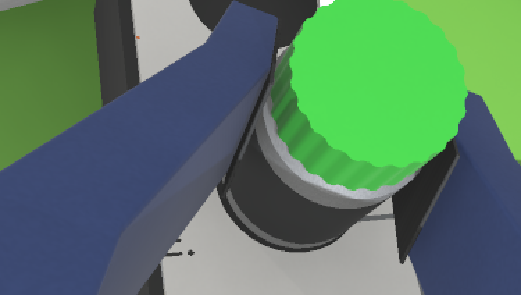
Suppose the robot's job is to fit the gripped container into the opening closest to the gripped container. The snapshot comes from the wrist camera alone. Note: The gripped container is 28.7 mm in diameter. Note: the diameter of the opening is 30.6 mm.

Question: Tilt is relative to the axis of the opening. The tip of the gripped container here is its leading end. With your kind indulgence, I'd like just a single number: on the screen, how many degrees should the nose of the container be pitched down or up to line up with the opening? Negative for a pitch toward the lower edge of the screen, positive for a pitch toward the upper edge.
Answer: -6°
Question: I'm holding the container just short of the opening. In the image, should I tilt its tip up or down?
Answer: Down
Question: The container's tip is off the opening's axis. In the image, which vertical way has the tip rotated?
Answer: Up
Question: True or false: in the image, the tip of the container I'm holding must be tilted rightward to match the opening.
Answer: False
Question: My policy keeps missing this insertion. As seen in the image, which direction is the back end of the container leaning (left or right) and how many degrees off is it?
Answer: Left, 2 degrees
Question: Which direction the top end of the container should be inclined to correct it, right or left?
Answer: It should be inclined to the right.
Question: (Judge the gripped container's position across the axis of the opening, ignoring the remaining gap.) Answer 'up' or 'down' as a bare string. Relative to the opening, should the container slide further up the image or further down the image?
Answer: up
